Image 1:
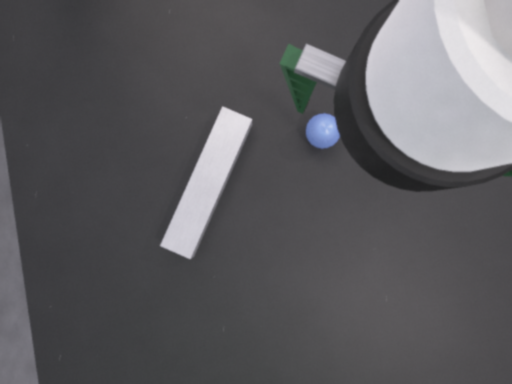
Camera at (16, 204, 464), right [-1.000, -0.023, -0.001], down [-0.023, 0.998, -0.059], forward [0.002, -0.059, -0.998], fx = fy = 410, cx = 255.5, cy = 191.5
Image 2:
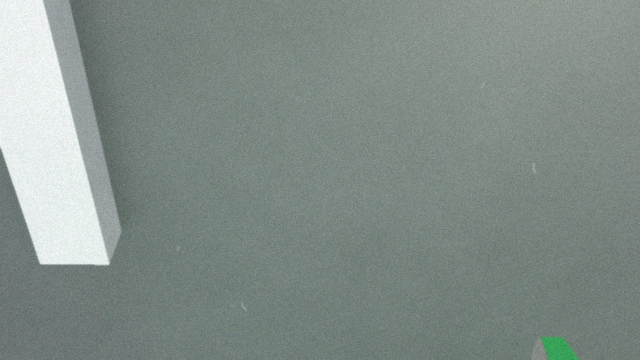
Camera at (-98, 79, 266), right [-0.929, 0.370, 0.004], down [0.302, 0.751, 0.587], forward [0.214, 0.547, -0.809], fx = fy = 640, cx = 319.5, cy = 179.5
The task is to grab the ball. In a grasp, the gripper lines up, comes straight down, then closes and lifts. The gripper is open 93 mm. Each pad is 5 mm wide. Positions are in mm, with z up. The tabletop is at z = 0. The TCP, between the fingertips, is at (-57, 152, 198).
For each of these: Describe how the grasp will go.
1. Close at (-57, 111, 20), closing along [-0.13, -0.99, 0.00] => It's held firmly, and lifts cleanly.
